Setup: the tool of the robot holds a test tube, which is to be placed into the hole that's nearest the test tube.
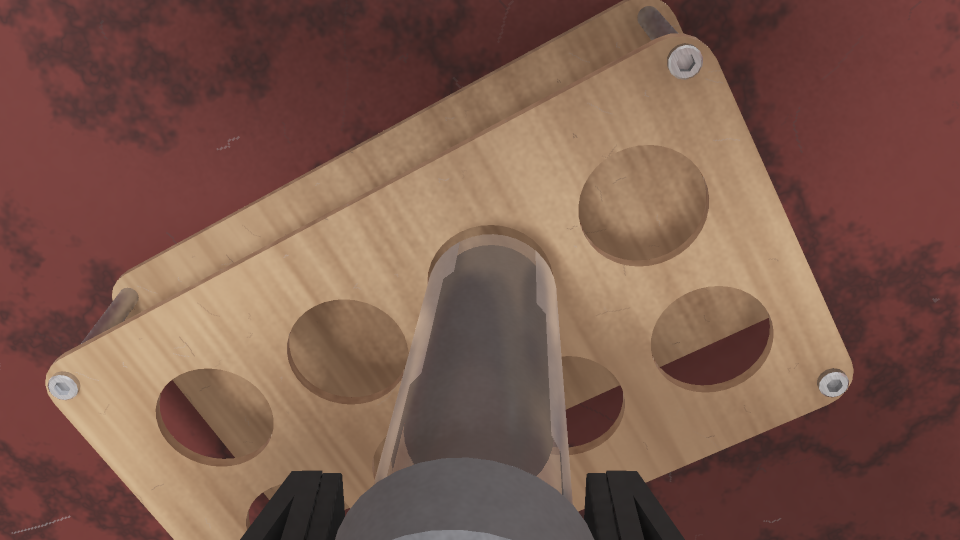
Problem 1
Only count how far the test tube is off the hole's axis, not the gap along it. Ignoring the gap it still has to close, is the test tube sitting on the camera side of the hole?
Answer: Yes

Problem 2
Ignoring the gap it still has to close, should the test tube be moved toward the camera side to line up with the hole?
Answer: No

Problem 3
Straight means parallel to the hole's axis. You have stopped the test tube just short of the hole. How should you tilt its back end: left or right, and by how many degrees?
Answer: Right, 3°

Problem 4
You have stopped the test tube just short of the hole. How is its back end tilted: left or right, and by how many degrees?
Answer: Left, 3°

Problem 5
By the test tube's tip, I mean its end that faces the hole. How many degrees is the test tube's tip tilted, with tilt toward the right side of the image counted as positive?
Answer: 3°

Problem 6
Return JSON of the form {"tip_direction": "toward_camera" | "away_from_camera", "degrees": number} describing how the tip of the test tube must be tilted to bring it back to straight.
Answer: {"tip_direction": "toward_camera", "degrees": 5}
